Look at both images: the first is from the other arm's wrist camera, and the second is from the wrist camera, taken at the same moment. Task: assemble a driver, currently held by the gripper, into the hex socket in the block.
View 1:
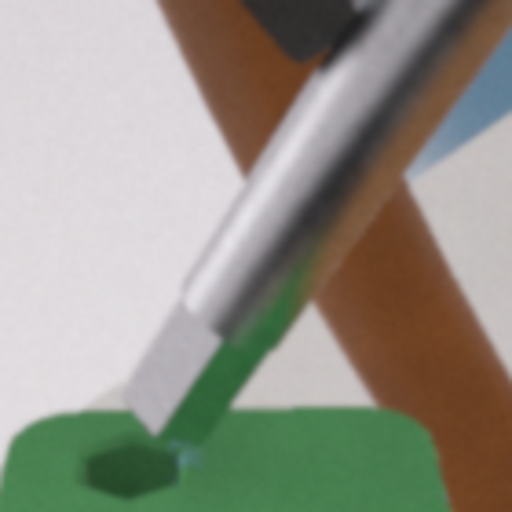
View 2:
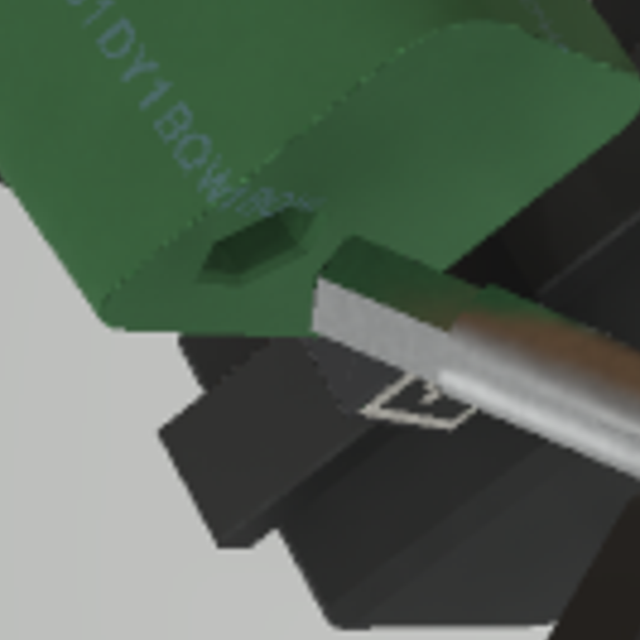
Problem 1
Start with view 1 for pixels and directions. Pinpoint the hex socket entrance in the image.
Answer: (131, 464)

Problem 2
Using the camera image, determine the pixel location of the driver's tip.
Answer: (163, 412)

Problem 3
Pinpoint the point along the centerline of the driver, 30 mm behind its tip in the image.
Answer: (402, 63)

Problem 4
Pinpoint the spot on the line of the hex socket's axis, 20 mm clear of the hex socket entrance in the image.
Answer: (113, 215)

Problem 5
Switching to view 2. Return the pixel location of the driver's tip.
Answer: (339, 283)

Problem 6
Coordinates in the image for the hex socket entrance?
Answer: (264, 247)

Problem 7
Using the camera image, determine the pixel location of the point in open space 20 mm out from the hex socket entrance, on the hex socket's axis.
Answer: (428, 486)

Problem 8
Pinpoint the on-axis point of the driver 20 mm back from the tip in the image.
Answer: (606, 398)

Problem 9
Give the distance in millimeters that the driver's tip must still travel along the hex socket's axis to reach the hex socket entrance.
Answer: 5.0 mm

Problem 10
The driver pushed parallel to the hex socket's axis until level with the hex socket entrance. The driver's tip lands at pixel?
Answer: (298, 224)

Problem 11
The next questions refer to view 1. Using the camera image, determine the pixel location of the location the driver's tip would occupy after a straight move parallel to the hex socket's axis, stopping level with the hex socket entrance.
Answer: (166, 468)

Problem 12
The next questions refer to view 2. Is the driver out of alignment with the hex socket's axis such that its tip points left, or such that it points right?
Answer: Left

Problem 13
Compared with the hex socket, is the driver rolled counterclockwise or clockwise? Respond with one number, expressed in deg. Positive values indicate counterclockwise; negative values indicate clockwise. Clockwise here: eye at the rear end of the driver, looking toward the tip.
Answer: -10

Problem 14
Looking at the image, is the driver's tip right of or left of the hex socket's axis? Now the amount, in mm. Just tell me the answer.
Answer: Right, 2.7 mm

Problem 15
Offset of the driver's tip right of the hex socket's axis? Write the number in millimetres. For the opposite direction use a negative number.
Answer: 2.7

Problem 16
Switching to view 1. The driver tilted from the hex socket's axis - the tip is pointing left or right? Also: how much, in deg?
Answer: Left, 31°

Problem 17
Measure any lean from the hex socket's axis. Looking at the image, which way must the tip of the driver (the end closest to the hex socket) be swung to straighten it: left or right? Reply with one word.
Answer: right
